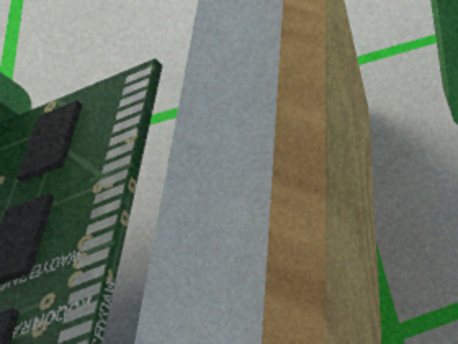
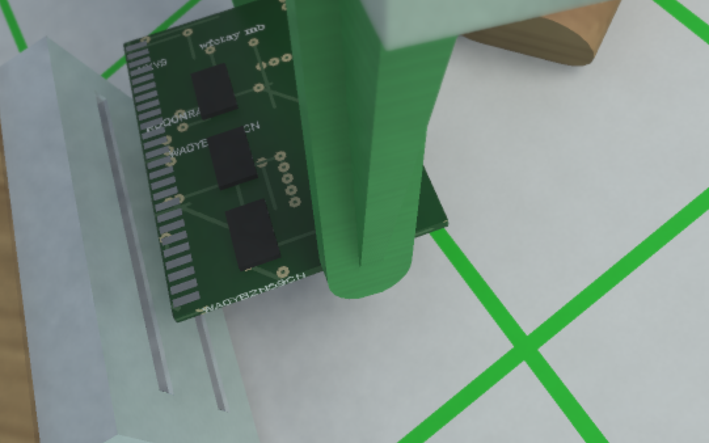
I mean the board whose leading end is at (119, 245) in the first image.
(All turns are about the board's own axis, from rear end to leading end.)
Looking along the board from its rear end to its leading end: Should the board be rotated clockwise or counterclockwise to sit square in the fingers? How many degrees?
2° clockwise
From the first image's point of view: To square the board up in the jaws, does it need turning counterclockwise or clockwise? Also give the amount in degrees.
2° counterclockwise
